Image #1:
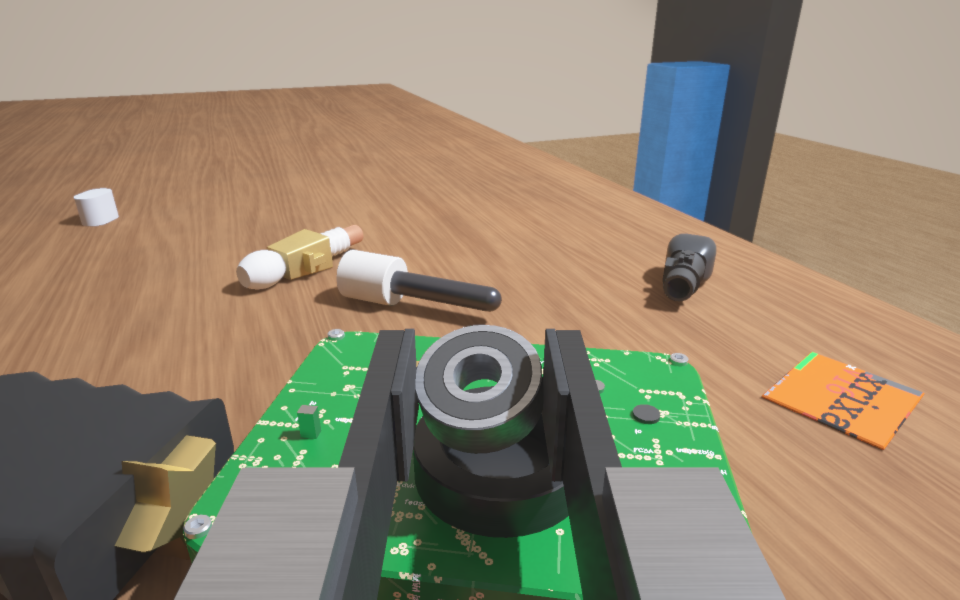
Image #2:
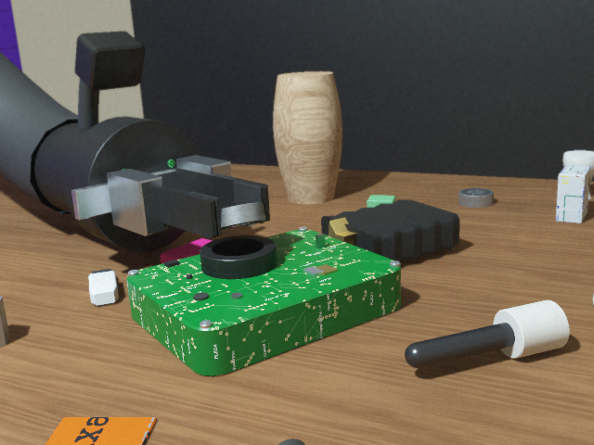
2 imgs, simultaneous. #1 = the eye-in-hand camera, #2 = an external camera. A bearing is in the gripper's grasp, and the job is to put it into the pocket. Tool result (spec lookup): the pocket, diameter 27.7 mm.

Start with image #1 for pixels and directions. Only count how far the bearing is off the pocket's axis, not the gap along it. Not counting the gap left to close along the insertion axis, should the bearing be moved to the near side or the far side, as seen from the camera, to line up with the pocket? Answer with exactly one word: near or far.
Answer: far
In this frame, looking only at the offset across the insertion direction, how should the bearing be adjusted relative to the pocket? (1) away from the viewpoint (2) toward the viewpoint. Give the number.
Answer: 1
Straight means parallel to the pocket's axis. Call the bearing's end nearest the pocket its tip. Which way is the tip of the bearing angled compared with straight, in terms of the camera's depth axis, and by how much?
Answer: Away from the camera, 20°
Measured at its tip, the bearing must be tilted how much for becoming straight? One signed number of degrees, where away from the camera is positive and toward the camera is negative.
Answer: -20°
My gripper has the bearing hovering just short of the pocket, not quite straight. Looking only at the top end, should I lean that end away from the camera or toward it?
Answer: Away from the camera.
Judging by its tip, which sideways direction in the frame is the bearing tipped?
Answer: Right
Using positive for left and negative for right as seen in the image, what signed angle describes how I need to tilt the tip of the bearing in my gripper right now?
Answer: 7°
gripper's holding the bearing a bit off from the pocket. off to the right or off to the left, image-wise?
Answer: to the left
